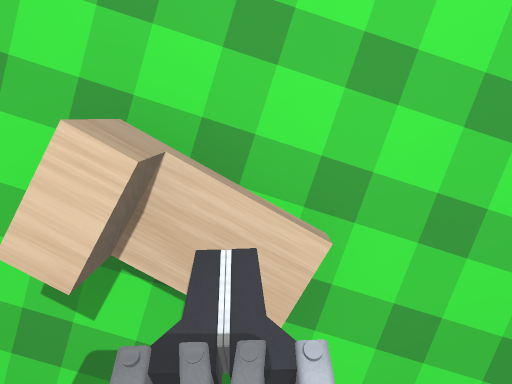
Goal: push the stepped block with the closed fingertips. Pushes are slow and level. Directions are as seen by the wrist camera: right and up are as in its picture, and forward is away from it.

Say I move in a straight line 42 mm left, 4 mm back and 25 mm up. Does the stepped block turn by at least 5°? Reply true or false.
false
